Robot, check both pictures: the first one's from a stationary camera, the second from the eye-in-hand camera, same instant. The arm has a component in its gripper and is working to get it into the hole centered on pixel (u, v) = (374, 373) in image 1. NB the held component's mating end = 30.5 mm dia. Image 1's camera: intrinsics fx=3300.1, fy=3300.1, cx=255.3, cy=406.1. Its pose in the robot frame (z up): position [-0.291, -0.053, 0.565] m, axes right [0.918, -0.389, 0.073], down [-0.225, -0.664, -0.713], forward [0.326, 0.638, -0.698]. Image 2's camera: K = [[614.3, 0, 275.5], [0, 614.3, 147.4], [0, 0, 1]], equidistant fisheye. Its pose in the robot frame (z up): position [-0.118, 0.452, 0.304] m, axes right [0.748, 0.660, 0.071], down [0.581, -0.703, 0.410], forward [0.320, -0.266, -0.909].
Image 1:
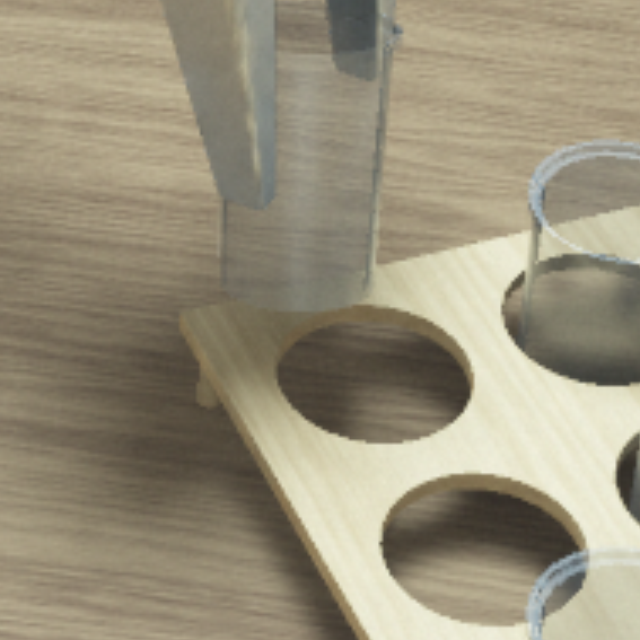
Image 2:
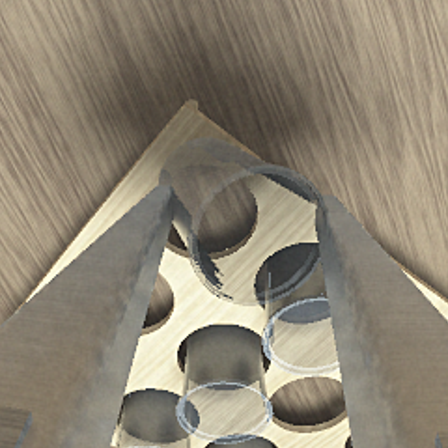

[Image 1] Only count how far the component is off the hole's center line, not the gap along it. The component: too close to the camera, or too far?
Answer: Too far
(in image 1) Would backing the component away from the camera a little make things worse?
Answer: Yes
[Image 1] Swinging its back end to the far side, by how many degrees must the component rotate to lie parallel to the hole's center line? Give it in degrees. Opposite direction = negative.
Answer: -21
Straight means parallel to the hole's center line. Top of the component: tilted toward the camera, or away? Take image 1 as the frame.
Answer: Away
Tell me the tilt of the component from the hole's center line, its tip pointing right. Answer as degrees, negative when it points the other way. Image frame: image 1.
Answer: 4
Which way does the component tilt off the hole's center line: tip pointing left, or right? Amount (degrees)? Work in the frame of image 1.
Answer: 4° right
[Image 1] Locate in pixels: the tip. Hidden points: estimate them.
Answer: (296, 283)
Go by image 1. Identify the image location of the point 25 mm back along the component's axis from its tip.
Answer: (301, 163)
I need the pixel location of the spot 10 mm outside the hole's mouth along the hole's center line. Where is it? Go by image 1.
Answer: (379, 336)
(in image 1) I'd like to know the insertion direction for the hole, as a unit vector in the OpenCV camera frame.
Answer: [-0.07, 0.71, 0.70]
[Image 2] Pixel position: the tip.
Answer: (204, 183)
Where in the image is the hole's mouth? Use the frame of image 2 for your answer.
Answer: (202, 214)
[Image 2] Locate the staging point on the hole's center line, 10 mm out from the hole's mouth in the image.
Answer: (201, 229)
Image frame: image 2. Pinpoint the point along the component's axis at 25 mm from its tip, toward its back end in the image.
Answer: (227, 205)
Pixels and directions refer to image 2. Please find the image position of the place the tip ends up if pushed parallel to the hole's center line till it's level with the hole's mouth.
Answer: (205, 165)
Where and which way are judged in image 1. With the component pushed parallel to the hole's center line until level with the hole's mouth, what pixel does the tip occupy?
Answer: (290, 332)
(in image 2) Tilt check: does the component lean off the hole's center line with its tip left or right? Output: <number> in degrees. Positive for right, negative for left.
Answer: -17
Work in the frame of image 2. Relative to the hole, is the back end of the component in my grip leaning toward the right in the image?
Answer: Yes
